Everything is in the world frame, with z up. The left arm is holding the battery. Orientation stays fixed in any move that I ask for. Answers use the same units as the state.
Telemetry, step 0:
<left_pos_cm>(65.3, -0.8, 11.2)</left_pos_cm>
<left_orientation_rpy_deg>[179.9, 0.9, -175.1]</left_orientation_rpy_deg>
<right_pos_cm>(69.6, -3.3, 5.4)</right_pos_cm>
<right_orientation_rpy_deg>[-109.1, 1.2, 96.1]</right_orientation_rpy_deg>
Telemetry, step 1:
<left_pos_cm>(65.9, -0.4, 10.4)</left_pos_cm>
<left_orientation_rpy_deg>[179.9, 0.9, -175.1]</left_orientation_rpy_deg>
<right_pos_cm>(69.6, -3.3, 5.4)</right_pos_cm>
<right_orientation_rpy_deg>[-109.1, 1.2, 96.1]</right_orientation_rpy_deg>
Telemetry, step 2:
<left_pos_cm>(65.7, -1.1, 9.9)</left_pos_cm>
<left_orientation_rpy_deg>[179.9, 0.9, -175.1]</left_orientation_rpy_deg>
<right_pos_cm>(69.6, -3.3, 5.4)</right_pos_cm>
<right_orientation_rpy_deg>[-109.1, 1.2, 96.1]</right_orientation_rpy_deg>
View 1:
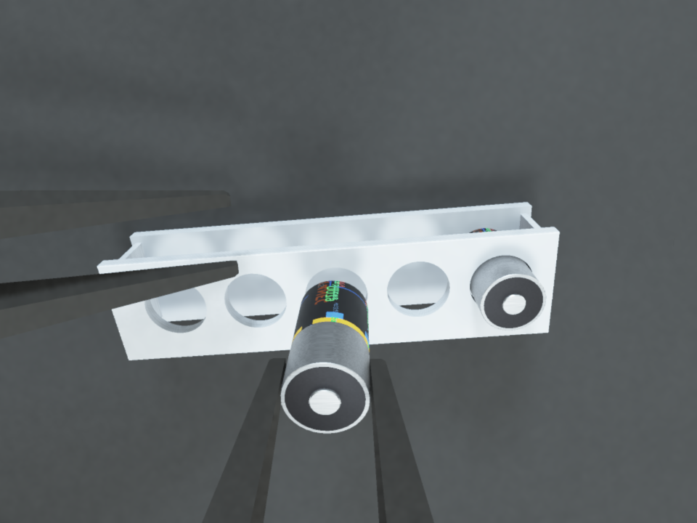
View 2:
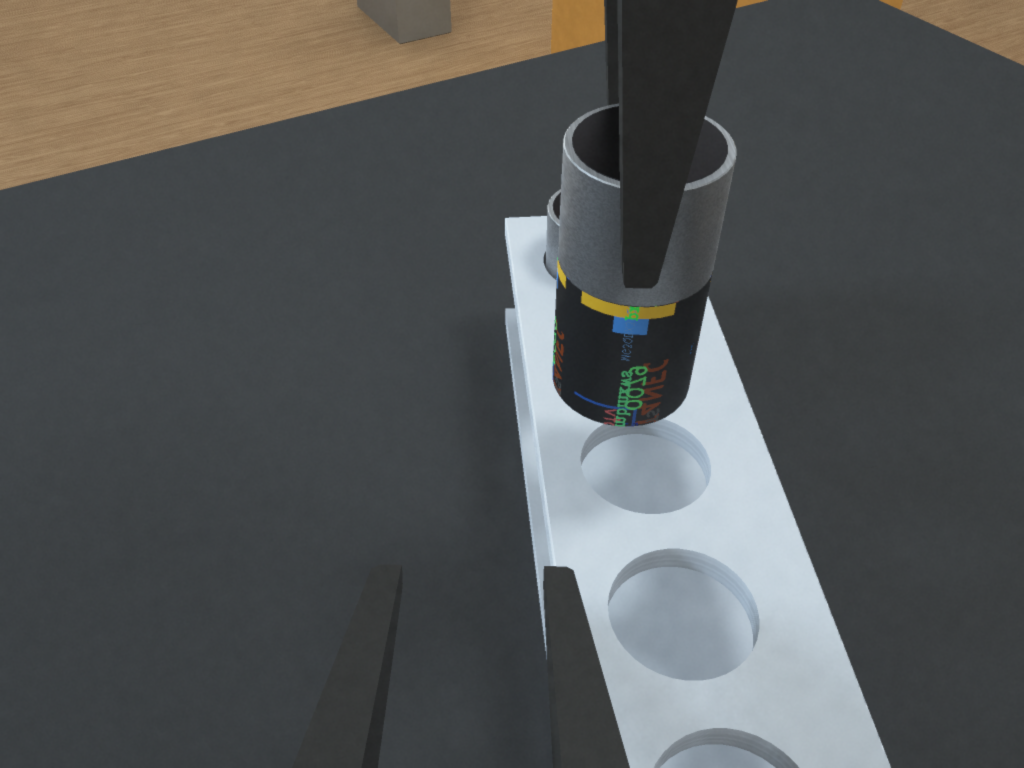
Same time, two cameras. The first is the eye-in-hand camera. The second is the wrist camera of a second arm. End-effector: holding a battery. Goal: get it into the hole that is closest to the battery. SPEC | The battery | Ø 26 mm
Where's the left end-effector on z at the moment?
9.9
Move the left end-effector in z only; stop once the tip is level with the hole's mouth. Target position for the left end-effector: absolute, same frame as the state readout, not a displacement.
(65.7, -1.1, 7.4)
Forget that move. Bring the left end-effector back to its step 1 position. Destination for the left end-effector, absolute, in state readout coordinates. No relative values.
(65.9, -0.4, 10.4)
